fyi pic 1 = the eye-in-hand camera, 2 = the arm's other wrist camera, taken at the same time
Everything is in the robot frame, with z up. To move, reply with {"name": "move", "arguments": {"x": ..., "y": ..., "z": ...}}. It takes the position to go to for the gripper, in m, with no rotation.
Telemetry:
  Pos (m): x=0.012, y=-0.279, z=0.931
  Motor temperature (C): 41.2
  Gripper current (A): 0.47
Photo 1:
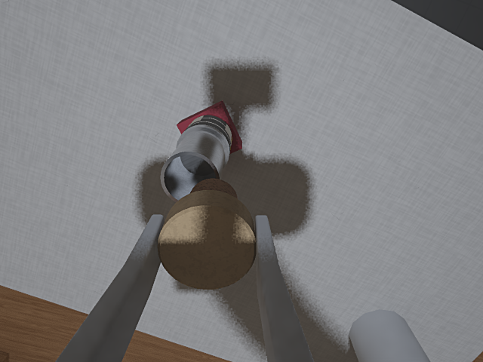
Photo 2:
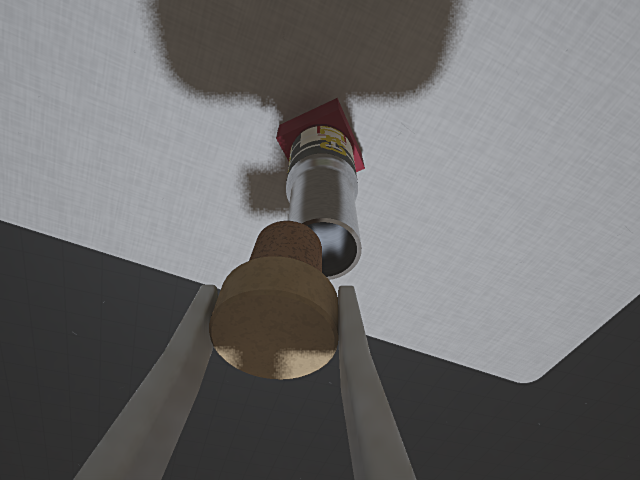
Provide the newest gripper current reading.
0.47 A
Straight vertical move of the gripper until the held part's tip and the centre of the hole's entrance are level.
{"name": "move", "arguments": {"x": 0.012, "y": -0.279, "z": 0.922}}
